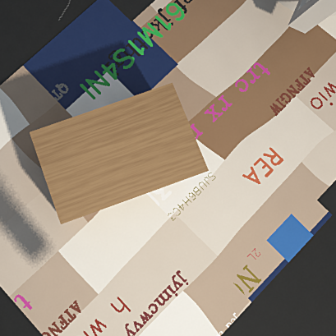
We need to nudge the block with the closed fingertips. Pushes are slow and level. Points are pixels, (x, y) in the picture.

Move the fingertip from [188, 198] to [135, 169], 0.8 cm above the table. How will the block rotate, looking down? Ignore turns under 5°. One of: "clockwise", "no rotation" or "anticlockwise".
anticlockwise
